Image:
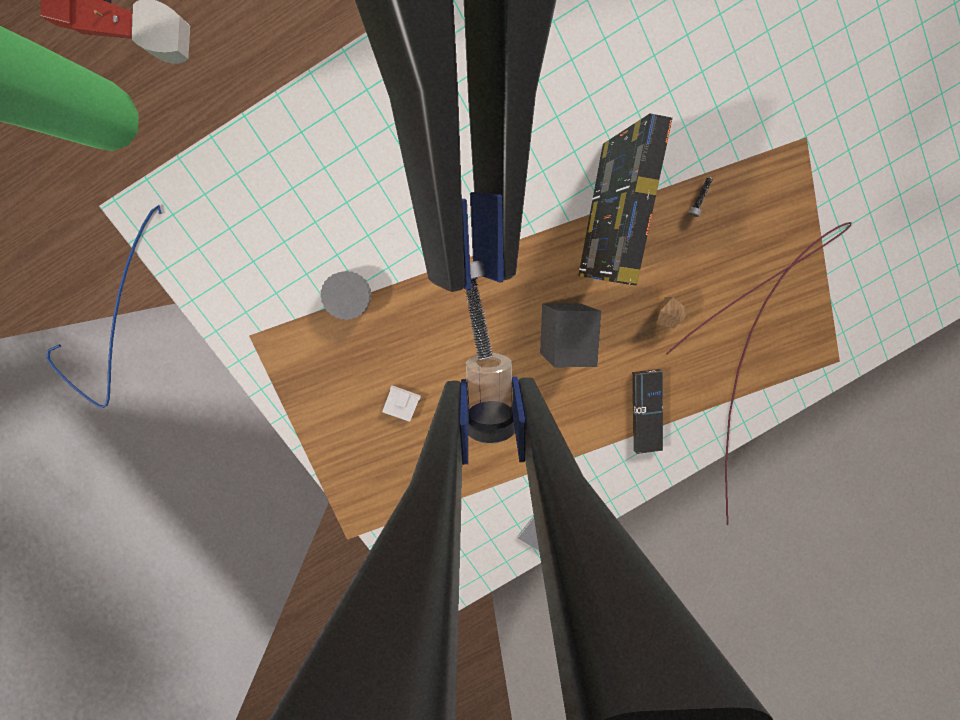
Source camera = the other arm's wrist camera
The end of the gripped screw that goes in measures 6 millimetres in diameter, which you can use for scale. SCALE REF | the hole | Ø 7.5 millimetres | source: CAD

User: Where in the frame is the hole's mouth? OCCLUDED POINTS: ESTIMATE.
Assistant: [488, 362]

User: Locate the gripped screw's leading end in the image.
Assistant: [485, 357]

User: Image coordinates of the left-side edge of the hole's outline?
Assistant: [478, 362]

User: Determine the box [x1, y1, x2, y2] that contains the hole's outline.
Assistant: [478, 357, 499, 366]

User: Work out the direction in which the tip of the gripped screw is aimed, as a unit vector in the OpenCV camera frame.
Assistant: [0.20, 0.97, 0.16]

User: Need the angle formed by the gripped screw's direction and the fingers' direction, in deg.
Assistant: 18.0 degrees

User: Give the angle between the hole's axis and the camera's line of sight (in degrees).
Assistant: 64.4 degrees

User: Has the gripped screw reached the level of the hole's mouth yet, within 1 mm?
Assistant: yes

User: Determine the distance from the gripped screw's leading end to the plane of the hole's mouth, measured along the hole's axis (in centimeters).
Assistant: 0.10 cm

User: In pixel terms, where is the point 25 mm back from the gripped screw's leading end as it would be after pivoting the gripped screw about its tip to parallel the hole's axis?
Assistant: [483, 291]

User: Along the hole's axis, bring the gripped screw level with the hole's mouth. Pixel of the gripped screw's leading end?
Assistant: [485, 360]

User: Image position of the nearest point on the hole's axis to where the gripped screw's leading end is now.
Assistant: [488, 359]

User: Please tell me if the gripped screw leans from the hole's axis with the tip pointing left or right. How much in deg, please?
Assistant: right, 9.1 degrees

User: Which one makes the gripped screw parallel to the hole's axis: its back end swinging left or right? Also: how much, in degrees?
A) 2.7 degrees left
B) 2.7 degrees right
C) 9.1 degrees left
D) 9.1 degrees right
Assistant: D

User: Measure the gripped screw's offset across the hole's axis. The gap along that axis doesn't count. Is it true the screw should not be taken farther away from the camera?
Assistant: Yes

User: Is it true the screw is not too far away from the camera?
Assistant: No

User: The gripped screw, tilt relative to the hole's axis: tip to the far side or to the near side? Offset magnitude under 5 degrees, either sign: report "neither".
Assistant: near side

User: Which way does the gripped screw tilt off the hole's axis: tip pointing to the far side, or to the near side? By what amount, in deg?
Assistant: near side, 15.6 degrees
